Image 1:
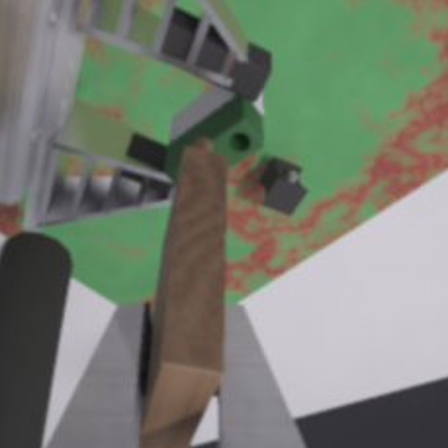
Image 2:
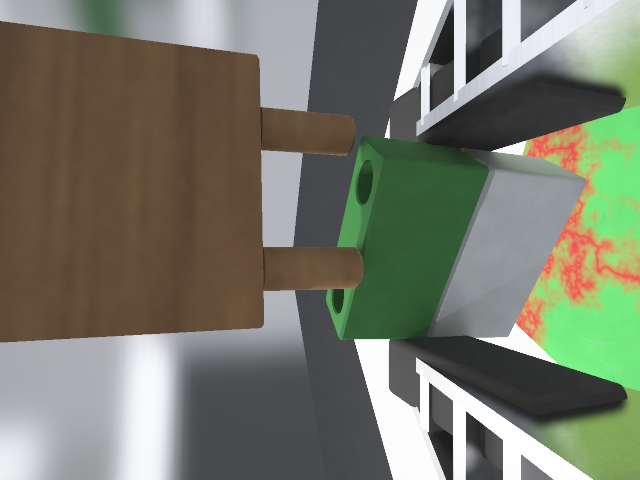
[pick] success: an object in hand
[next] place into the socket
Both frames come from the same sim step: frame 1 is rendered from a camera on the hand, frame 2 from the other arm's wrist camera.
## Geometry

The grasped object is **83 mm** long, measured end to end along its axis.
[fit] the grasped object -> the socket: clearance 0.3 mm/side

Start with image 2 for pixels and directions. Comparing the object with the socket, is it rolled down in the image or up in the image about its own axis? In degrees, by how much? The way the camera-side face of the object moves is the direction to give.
up, 39°

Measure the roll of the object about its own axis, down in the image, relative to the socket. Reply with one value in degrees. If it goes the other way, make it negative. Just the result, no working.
-39

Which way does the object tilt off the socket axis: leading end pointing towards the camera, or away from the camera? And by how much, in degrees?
away, 1°

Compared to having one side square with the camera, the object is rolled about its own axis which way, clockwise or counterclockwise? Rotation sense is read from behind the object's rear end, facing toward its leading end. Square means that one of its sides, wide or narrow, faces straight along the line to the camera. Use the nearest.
counterclockwise

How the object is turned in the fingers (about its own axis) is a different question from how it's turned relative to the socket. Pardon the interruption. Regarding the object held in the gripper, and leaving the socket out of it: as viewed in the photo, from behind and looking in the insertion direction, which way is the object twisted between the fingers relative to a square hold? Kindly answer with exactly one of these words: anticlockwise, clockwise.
clockwise

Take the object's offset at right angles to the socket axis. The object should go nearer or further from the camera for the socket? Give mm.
Further, 2.7 mm.
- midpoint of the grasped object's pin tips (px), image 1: (195, 174)
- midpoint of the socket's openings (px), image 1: (212, 160)
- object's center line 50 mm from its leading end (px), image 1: (184, 296)
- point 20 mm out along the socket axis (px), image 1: (210, 205)
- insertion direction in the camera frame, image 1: [0.04, -0.80, 0.60]
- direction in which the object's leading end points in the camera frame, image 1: [0.04, -0.77, 0.64]
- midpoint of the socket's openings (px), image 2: (349, 241)
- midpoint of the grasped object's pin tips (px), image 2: (353, 200)
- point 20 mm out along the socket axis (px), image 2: (209, 234)
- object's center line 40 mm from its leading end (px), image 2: (21, 188)
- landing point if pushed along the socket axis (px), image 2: (358, 200)
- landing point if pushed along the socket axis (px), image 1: (195, 172)
